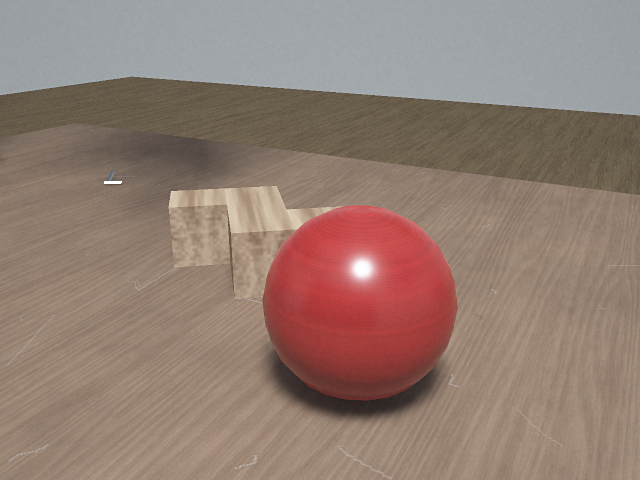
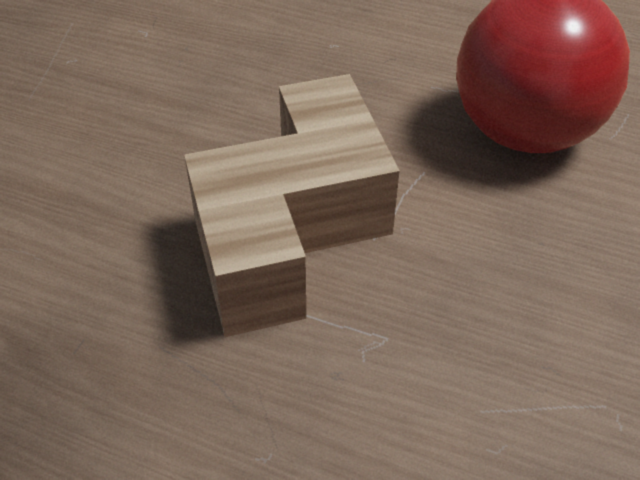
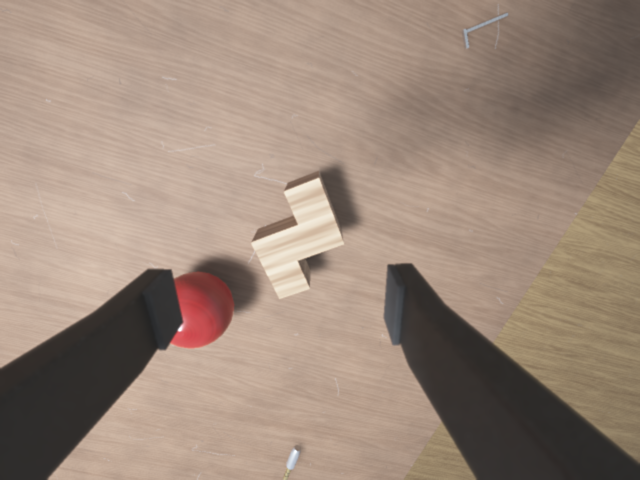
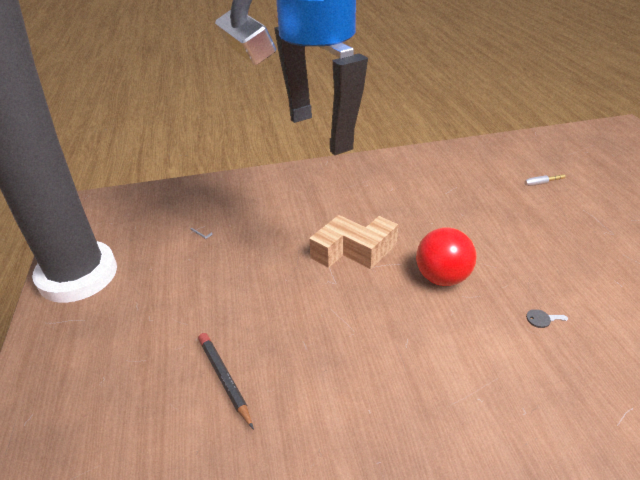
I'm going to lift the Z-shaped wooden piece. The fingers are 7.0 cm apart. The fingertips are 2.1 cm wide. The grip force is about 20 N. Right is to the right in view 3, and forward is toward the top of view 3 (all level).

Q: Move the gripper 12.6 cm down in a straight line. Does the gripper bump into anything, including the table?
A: No.
